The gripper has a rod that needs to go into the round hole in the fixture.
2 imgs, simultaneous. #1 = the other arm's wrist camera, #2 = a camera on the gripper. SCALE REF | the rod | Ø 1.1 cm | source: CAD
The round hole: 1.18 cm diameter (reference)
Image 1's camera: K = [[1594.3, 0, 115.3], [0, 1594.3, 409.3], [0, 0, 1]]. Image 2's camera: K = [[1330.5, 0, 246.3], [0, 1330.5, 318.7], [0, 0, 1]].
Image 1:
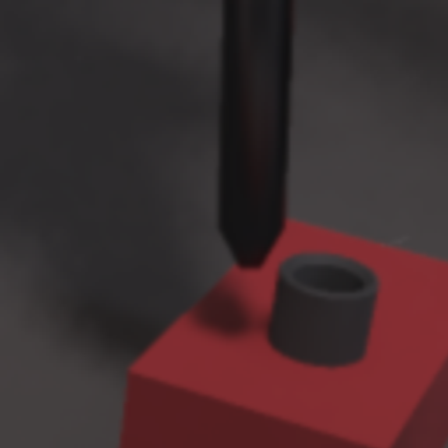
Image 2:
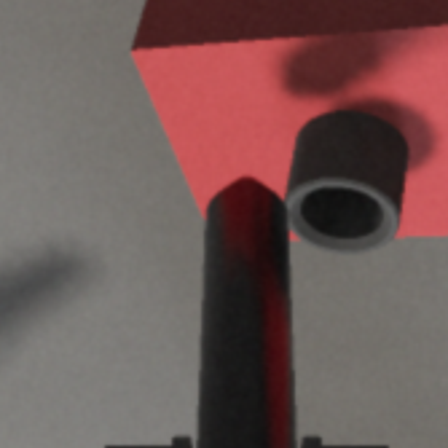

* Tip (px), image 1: [249, 268]
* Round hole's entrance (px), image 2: [340, 219]
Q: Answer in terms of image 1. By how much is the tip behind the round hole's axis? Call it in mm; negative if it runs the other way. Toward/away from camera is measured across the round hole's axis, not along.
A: -7.6
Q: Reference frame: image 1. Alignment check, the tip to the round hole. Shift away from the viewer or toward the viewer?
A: Away
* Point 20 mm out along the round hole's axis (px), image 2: [321, 337]
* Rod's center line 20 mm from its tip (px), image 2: [246, 282]
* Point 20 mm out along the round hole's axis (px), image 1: [350, 157]
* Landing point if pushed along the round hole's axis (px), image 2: [249, 174]
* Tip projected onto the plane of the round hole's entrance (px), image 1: [247, 280]
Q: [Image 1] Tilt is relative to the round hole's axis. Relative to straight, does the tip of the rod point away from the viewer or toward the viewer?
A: toward
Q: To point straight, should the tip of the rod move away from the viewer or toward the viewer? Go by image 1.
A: away
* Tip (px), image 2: [246, 186]
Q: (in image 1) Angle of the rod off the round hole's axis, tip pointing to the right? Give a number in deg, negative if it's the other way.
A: +7
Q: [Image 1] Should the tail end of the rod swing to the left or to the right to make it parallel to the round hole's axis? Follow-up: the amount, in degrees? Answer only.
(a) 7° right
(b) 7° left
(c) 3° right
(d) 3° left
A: a
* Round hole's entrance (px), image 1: [329, 273]
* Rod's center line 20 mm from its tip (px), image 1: [254, 140]
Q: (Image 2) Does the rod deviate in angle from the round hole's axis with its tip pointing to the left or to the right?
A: Left
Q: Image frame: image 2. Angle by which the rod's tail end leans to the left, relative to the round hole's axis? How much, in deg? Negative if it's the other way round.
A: -8
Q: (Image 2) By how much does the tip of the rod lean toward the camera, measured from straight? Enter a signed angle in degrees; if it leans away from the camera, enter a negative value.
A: -15°
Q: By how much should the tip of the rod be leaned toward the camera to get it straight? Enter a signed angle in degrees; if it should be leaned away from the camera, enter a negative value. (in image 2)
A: 15°
